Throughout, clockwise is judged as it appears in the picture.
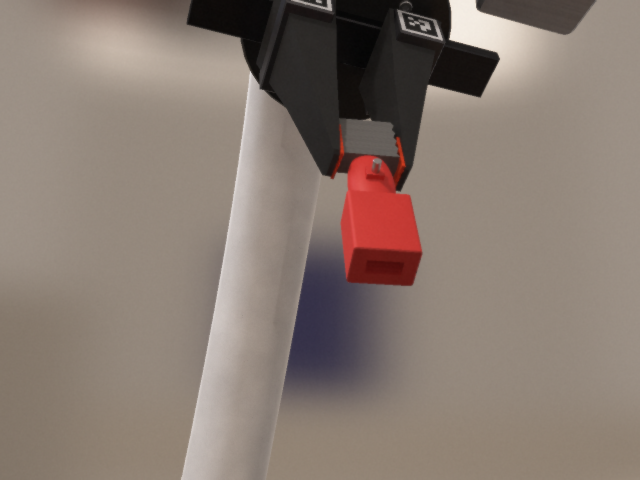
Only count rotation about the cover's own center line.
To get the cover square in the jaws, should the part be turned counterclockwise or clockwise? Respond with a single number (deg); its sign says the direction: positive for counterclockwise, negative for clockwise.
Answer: -9
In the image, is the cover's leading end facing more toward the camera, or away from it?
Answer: Toward
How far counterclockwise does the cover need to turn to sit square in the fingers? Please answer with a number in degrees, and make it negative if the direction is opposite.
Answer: -9
